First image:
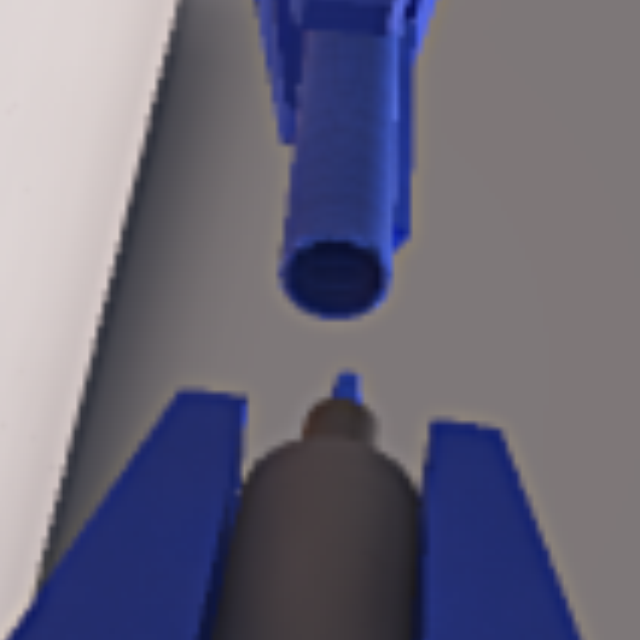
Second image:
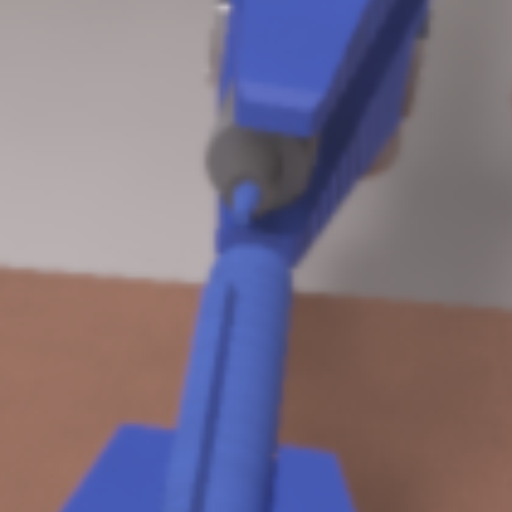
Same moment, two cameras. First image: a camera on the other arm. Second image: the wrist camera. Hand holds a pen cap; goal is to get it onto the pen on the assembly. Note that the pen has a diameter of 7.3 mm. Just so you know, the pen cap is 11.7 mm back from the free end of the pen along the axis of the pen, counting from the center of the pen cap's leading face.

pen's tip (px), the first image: [347, 380]
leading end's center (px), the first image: [334, 278]
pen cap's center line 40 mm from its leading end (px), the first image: [351, 62]
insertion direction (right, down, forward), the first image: [-0.12, 0.58, -0.81]
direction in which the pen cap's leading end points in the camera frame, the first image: [-0.08, 0.63, -0.77]
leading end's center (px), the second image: [250, 281]
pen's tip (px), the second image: [240, 218]
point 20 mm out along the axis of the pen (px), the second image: [218, 290]
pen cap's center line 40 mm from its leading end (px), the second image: [221, 481]
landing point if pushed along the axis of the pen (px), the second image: [262, 239]
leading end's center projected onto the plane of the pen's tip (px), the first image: [323, 348]
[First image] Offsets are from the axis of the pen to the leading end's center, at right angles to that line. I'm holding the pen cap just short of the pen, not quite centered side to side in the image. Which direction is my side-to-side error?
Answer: Leftward.
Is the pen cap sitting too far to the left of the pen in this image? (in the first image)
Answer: Yes
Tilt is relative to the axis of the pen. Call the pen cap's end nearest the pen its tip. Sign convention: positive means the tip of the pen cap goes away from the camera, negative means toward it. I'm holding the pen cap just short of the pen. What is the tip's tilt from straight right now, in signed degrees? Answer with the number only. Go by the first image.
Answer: 3
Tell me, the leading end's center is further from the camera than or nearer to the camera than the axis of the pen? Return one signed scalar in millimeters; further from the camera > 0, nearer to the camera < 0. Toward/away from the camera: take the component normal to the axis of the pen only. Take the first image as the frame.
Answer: -3
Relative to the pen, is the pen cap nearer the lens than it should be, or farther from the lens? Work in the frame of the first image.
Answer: Nearer
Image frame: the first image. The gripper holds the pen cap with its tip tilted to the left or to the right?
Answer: The tip is tilted to the right.
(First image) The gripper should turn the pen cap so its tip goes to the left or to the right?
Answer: So the tip goes to the left.
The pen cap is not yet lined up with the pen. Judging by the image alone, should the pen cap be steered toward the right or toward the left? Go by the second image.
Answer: Toward the left
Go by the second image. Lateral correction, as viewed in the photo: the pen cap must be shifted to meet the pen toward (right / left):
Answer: Left
